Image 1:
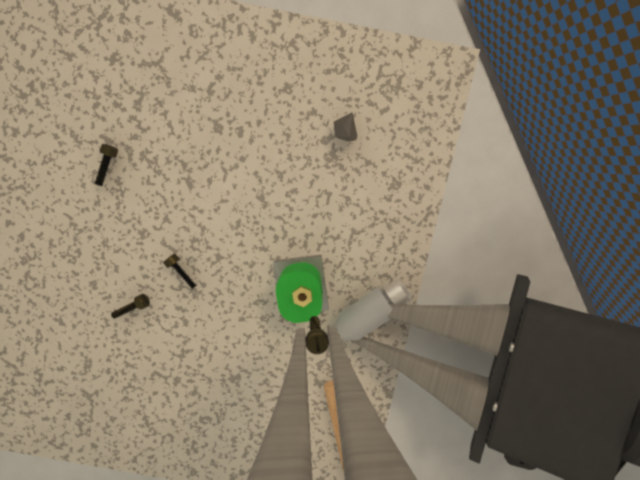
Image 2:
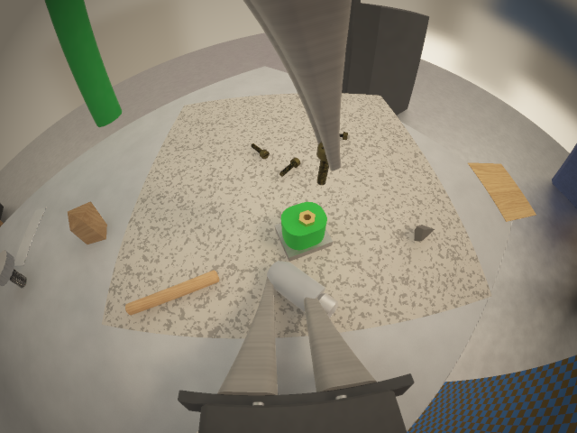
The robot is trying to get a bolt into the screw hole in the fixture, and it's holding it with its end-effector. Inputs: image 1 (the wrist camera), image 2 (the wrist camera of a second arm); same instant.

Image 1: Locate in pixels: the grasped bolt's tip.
(314, 320)
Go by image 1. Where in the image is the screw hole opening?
(302, 297)
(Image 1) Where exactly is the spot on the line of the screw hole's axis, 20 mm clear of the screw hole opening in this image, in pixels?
(299, 310)
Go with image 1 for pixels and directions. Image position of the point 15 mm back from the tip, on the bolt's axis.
(316, 334)
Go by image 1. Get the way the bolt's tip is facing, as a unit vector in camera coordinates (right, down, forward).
[-0.06, -0.17, 0.98]
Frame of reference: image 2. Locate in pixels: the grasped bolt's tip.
(321, 182)
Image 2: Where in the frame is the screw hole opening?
(307, 217)
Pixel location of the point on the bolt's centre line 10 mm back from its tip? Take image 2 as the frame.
(323, 169)
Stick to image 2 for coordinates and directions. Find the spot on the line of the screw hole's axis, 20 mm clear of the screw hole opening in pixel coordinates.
(308, 197)
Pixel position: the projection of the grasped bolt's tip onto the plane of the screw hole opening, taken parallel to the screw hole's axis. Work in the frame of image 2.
(315, 225)
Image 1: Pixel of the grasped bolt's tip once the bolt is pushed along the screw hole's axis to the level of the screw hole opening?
(316, 291)
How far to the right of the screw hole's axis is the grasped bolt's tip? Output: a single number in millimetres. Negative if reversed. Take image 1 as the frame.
8
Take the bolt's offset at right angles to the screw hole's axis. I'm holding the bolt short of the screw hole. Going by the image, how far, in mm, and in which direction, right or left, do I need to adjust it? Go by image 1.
8 mm, left
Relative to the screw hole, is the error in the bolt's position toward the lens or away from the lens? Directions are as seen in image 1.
Toward the lens
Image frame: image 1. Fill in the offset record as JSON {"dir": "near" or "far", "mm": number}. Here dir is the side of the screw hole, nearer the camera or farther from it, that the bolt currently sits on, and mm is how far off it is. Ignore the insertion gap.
{"dir": "near", "mm": 5}
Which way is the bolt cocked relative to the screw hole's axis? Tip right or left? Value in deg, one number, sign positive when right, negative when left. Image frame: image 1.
-5
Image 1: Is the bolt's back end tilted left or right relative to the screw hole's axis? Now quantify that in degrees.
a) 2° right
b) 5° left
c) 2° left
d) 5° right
d
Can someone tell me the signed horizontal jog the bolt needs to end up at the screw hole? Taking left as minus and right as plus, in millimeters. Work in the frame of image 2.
-6 mm
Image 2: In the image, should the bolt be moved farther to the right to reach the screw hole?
No
